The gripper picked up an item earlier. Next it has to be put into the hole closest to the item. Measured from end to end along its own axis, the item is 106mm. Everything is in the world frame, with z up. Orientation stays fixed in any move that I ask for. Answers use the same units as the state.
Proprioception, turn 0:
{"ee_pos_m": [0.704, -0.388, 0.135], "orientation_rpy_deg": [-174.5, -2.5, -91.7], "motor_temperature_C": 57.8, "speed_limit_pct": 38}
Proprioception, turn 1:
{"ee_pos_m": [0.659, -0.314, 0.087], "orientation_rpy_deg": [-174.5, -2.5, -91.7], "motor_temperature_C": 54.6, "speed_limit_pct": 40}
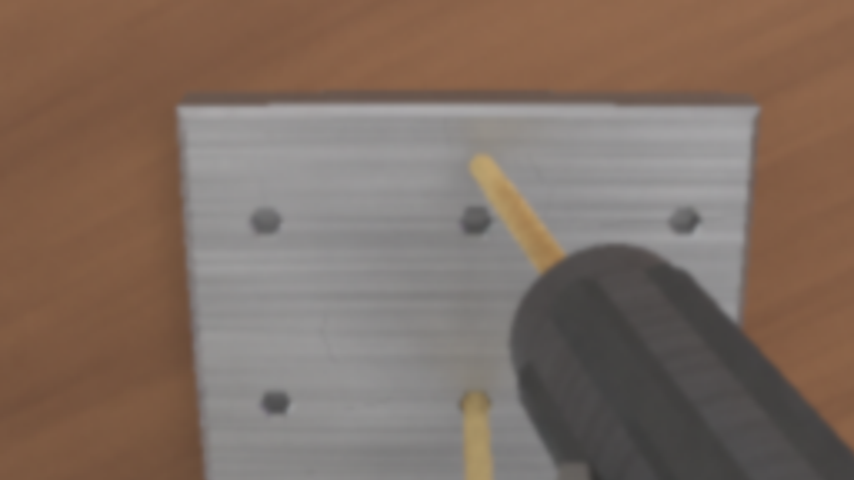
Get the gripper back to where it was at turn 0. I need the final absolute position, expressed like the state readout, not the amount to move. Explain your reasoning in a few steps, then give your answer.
Now at [0.659, -0.314, 0.087]
Move by [0.045, -0.074, 0.048]
x: 0.659 + 0.045 = 0.704
y: -0.314 - 0.074 = -0.388
z: 0.087 + 0.048 = 0.135
Final answer: [0.704, -0.388, 0.135]
